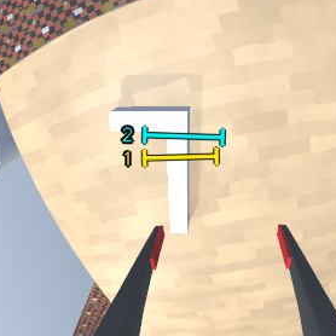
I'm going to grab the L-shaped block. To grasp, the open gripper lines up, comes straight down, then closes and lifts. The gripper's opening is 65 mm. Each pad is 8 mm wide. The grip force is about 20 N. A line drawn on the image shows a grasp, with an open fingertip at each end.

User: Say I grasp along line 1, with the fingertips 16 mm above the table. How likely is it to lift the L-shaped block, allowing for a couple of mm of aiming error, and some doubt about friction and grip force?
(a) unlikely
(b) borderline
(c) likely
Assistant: c
